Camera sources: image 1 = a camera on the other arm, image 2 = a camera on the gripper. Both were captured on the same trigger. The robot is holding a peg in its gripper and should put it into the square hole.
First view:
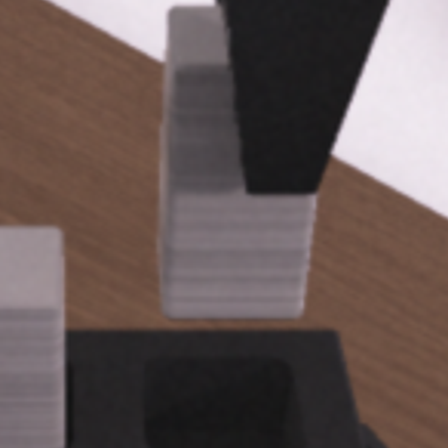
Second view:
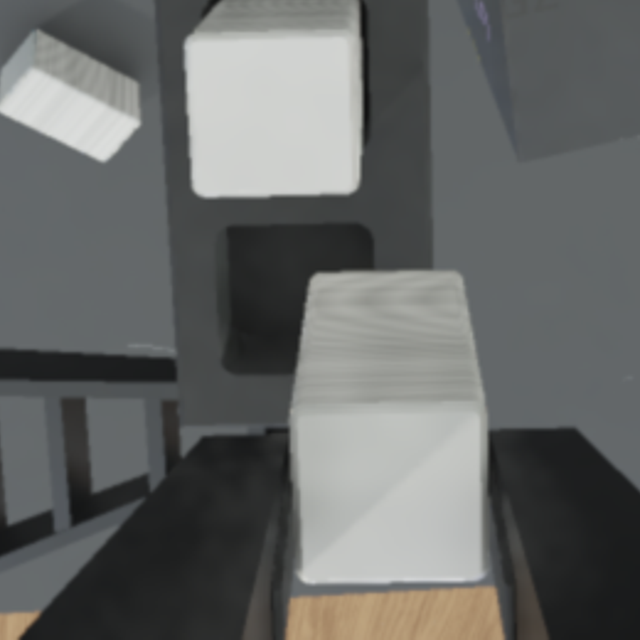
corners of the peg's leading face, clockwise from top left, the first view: [161, 250], [282, 250], [296, 319], [167, 319]
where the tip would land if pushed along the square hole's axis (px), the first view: [221, 351]
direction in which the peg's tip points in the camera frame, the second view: [0.02, -0.19, 0.98]
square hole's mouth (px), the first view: [221, 403]
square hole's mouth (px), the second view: [295, 300]

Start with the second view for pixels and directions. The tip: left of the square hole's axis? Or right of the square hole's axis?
right

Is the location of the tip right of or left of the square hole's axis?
right

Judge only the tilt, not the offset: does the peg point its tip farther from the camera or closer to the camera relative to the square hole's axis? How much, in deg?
0°
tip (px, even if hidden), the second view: [387, 340]
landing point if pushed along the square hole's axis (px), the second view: [386, 305]
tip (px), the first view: [226, 283]
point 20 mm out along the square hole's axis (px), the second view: [280, 390]
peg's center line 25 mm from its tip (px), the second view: [390, 480]
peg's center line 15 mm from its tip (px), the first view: [237, 153]
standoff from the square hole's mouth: 8.7 mm

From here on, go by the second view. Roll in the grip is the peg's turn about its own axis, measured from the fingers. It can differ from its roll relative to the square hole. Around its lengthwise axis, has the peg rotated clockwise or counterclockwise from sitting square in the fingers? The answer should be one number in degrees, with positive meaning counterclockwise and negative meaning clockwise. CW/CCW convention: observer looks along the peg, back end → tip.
0
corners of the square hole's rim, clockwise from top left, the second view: [212, 226], [373, 222], [377, 372], [220, 376]
